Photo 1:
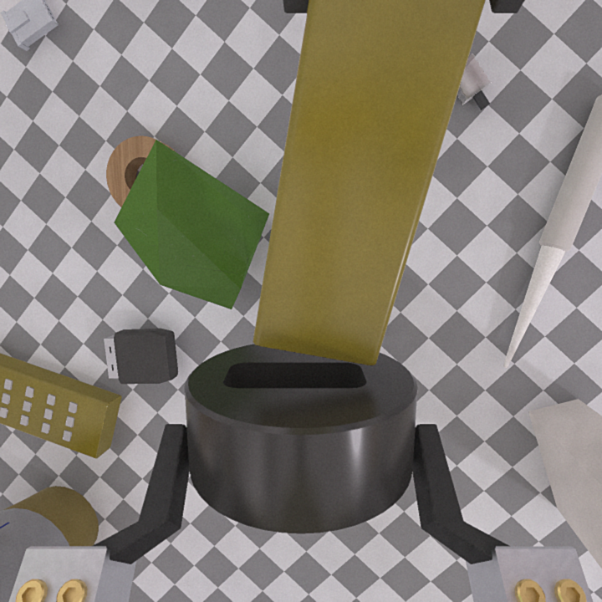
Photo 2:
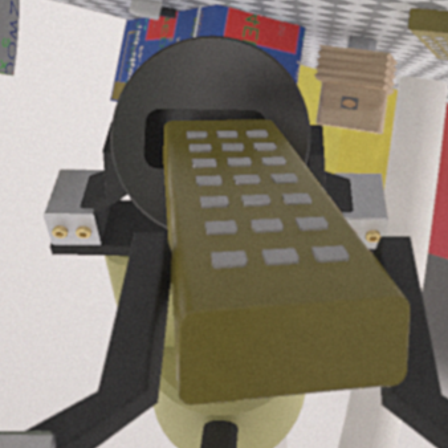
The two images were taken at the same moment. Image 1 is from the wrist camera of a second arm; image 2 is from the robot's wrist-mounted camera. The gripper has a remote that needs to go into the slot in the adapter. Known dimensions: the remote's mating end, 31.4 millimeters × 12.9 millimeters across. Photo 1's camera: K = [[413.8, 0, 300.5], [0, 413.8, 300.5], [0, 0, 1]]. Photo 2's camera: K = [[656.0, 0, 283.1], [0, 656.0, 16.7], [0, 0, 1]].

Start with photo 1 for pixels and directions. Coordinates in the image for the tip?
(314, 343)
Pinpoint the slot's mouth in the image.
(295, 374)
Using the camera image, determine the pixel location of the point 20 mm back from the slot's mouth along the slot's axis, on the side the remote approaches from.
(295, 300)
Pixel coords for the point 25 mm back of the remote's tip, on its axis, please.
(335, 252)
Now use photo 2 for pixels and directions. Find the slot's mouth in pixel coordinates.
(205, 139)
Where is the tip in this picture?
(219, 142)
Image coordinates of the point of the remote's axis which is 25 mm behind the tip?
(230, 169)
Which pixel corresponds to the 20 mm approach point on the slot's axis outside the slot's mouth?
(197, 145)
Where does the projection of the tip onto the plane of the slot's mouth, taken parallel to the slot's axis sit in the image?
(222, 139)
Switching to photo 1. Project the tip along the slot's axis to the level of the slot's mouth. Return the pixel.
(314, 374)
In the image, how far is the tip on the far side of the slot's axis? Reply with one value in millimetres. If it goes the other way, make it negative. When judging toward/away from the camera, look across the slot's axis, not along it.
0
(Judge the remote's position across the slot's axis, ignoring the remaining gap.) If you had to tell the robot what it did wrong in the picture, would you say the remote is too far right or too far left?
I'd say it's too far right.
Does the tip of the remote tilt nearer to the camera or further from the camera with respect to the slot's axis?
Further
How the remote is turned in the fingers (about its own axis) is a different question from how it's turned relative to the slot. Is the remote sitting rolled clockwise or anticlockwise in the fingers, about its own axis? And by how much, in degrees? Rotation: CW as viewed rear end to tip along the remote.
Clockwise, 1.0°
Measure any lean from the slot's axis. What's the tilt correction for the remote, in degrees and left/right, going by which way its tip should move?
10.9° right
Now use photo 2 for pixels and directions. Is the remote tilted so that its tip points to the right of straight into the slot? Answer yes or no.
no
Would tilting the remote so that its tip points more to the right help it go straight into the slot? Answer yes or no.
yes
